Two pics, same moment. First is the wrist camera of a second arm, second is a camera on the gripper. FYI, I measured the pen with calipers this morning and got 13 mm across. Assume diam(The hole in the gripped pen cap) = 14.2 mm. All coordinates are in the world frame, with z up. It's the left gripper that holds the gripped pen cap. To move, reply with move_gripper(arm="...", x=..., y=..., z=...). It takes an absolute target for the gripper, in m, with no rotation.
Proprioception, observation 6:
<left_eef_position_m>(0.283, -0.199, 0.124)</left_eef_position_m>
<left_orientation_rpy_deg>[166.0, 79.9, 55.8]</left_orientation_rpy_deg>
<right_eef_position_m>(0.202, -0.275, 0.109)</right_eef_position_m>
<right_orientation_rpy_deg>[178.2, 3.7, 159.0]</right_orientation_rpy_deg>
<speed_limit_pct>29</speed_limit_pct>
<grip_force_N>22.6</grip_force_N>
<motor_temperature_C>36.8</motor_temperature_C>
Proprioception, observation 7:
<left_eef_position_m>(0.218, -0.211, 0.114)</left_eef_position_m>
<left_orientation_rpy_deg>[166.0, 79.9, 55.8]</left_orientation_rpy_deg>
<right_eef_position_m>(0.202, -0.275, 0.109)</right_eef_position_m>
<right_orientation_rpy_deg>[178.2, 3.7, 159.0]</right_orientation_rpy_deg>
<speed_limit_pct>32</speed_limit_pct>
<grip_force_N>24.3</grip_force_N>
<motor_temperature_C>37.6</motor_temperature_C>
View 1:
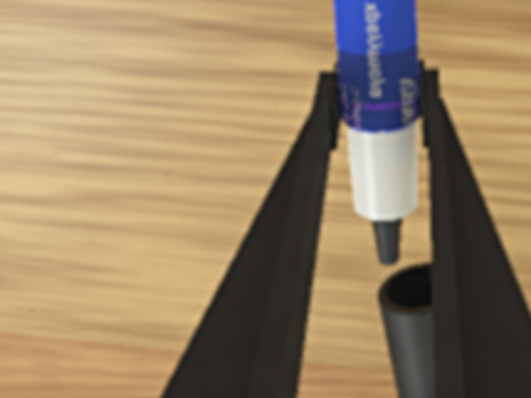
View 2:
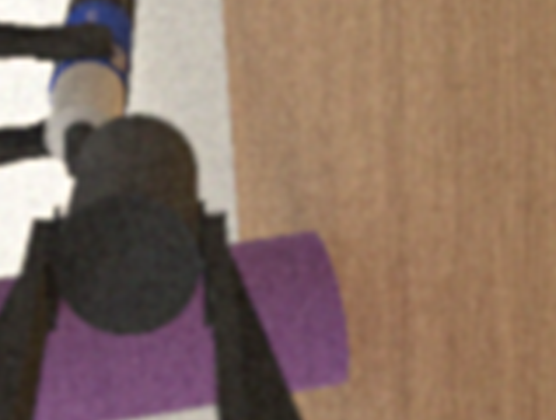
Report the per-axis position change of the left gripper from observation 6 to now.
(-0.065, -0.012, -0.010)

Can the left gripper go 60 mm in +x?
move_gripper(arm="left", x=0.278, y=-0.211, z=0.114)
